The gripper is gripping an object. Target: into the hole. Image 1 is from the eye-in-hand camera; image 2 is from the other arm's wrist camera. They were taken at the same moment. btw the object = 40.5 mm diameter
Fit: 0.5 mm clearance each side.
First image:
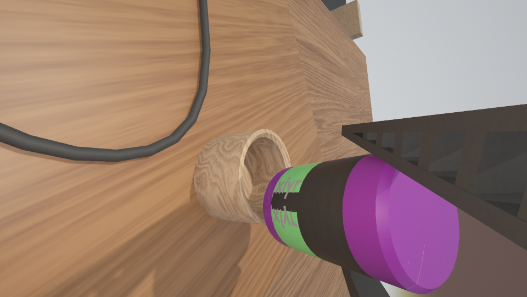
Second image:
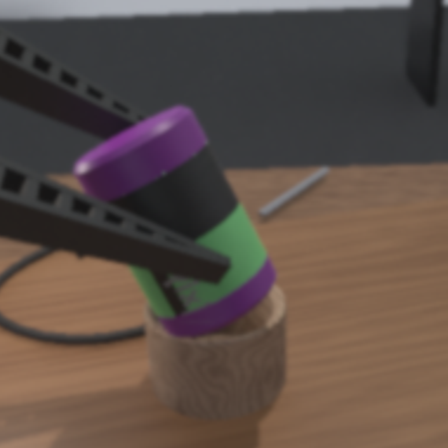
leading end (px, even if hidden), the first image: (295, 205)
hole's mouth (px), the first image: (270, 175)
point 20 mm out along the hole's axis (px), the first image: (305, 174)
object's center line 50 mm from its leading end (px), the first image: (385, 213)
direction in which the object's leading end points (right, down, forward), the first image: [-0.48, 0.15, 0.86]
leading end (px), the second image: (223, 305)
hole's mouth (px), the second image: (214, 303)
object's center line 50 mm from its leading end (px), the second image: (148, 170)
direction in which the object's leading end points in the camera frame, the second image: [0.46, 0.85, 0.26]
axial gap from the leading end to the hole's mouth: 9.8 mm
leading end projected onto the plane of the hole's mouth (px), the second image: (224, 330)
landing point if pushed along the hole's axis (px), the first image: (278, 204)

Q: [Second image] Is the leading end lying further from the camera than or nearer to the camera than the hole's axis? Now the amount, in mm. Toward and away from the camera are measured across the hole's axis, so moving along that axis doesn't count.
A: nearer, 17.4 mm

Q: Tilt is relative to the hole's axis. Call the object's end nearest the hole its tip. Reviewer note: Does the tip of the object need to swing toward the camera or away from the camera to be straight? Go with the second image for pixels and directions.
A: The tip needs to swing 11° away from the camera.

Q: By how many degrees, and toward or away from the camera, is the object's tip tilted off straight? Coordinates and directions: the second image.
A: 11 degrees, toward the camera.

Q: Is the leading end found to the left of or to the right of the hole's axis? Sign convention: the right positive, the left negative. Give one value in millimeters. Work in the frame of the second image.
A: 2.9

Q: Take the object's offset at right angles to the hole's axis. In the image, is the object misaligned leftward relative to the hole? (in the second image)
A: No

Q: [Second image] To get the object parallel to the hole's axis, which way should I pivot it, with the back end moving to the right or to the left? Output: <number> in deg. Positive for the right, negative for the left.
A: 25

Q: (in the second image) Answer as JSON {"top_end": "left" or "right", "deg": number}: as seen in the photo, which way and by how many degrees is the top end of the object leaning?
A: {"top_end": "left", "deg": 25}
